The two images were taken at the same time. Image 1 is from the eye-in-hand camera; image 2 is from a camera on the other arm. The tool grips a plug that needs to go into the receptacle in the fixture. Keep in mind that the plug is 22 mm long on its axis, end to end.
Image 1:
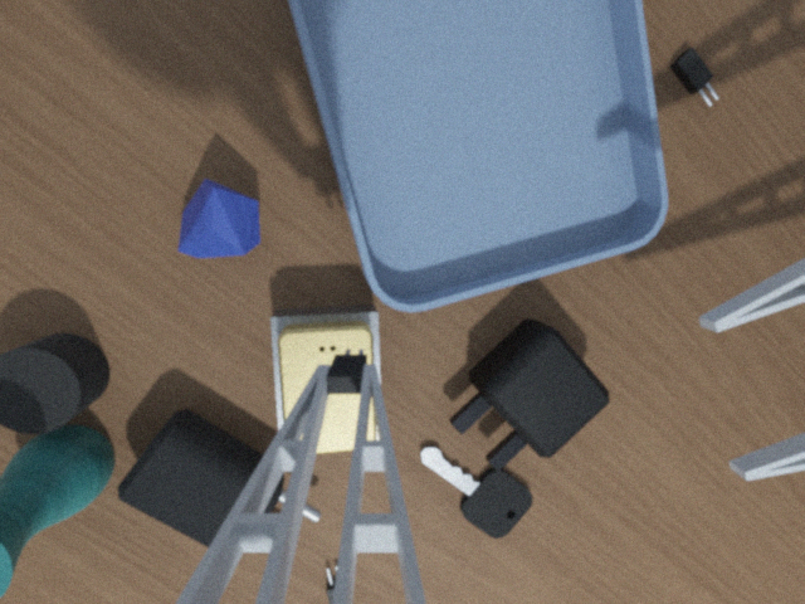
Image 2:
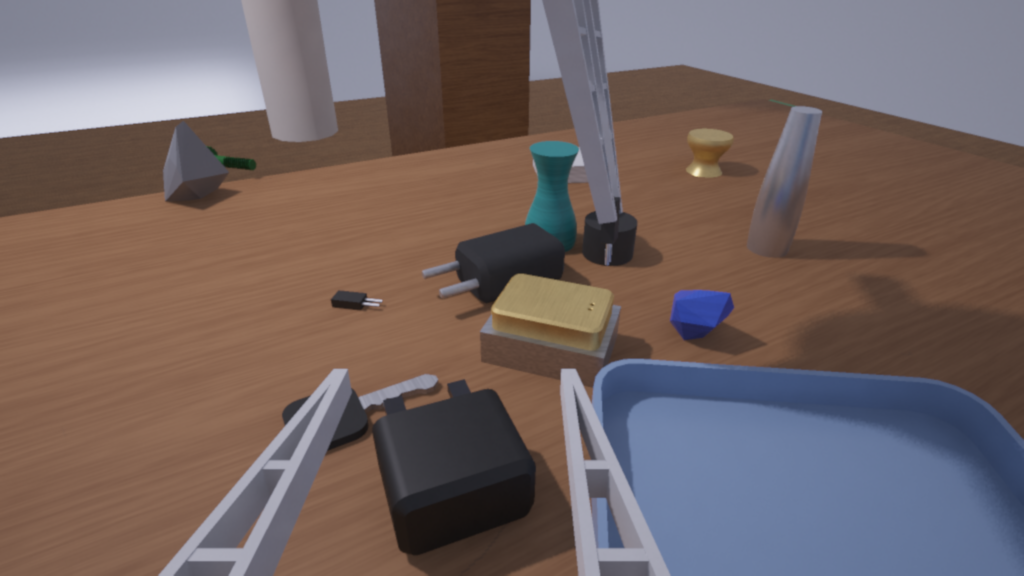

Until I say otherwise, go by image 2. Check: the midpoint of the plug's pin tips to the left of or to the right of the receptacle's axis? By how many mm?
4 mm right

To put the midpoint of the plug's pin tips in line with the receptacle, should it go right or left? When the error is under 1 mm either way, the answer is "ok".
Left

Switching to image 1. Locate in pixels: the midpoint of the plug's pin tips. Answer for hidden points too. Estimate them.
(354, 351)

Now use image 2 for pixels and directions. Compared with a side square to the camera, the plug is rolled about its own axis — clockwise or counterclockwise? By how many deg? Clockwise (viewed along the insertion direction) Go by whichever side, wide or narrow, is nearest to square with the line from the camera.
Can't tell exactly from this view: somewhere between 37 degrees clockwise and 4 degrees clockwise. A closer look or another angle would help.

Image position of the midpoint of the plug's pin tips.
(607, 263)

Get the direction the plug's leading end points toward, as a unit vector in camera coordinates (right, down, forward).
[0.00, 0.92, 0.39]

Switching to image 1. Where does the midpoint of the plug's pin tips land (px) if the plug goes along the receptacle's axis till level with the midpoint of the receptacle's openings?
(350, 330)

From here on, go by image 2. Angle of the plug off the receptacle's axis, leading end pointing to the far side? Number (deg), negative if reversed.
-10

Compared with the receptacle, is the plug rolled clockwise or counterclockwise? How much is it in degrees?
1 degree clockwise

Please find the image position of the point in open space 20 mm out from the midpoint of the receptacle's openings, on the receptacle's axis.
(595, 261)

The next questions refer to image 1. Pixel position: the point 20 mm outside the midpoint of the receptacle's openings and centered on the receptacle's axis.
(327, 367)

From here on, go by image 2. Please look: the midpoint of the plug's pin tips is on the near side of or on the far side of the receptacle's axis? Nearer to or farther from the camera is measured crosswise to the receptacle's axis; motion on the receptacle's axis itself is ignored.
Near side

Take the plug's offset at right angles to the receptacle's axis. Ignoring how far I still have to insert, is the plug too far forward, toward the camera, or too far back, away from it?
It's too far forward.

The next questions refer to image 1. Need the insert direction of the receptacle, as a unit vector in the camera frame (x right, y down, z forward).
[-0.16, -0.16, 0.97]

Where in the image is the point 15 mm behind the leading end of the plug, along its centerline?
(348, 372)

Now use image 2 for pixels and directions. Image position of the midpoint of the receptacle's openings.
(591, 306)

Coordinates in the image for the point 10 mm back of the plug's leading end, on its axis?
(609, 235)

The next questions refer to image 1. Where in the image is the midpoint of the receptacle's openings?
(327, 348)

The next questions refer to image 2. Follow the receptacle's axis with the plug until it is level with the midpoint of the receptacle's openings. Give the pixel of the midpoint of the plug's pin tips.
(601, 320)

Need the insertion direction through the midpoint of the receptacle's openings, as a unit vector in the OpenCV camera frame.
[-0.01, 0.84, 0.54]
